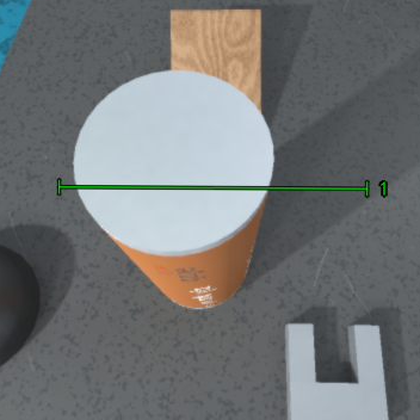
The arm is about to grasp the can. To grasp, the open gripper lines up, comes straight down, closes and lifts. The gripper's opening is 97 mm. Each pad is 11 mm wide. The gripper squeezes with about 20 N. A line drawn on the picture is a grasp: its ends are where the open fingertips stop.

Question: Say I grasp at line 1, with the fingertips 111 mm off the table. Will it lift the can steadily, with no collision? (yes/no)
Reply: yes
